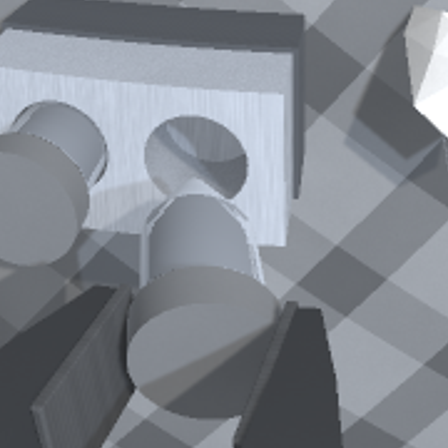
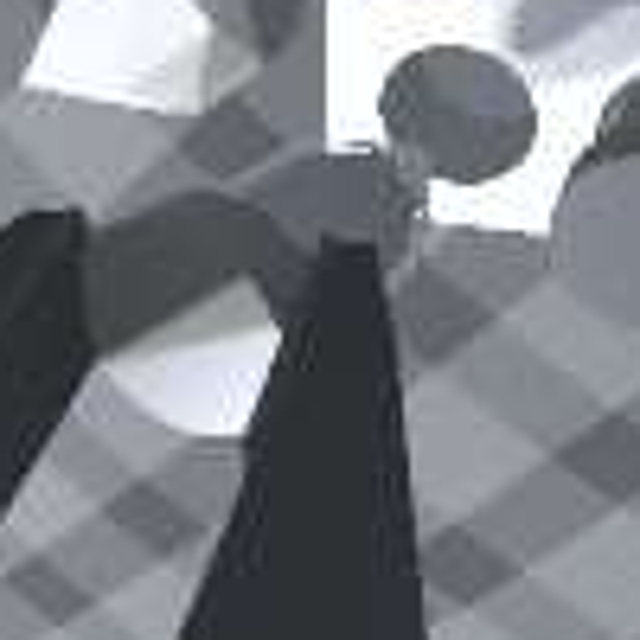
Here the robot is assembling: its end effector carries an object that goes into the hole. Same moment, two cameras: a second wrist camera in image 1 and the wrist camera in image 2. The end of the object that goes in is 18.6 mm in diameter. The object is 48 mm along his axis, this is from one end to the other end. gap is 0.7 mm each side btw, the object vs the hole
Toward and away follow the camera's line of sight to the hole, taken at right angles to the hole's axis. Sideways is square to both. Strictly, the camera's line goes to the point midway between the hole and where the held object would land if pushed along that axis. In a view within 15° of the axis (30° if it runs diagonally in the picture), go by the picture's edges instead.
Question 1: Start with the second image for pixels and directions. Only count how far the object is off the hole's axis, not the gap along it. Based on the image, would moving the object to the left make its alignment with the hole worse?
Yes
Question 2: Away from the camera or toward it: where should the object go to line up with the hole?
Toward it
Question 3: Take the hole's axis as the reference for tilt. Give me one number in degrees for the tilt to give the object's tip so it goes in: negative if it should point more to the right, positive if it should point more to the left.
+12°
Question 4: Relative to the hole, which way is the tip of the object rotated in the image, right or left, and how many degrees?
Right, 12 degrees
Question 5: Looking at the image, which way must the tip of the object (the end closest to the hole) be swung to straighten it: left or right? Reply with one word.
left
